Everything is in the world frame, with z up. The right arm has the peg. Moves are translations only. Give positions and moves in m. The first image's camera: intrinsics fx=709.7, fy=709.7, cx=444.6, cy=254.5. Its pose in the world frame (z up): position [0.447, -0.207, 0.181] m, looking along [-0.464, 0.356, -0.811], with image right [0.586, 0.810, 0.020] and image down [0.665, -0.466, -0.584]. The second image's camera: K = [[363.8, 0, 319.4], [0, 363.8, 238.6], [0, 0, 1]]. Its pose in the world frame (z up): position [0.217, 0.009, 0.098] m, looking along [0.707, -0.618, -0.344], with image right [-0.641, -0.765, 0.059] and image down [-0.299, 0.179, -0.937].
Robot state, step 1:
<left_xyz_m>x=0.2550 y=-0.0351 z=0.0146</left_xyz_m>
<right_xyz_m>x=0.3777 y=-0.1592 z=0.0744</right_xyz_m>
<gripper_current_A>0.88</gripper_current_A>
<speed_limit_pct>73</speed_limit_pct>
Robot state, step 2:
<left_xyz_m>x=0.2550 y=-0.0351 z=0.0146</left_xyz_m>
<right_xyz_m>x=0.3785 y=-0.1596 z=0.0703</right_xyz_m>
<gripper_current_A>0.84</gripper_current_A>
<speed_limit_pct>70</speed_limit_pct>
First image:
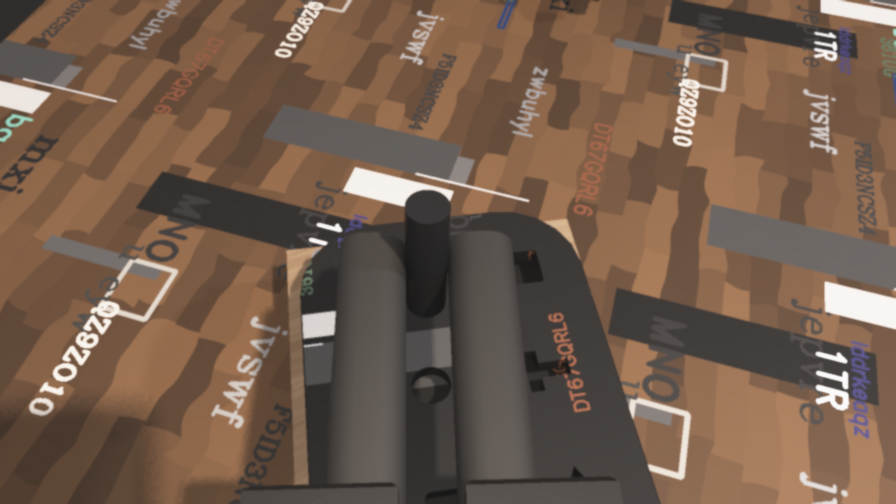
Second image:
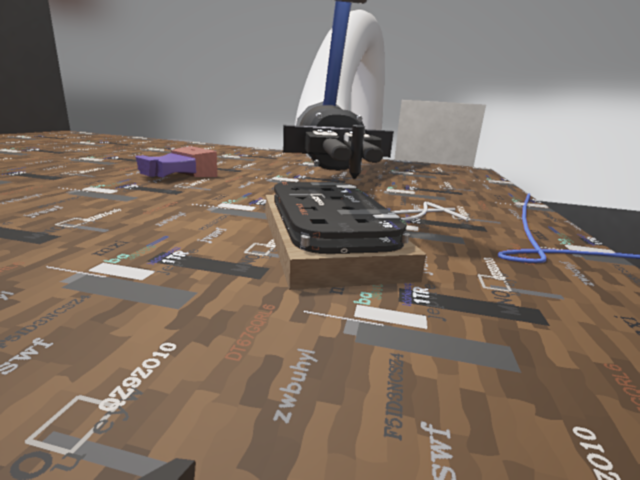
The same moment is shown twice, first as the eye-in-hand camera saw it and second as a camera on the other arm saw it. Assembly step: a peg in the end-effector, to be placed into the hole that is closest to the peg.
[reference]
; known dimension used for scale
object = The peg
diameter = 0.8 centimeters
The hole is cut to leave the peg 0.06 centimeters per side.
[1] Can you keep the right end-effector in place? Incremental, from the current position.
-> x=0.0000 y=0.0000 z=0.0000
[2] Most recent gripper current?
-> 0.84 A
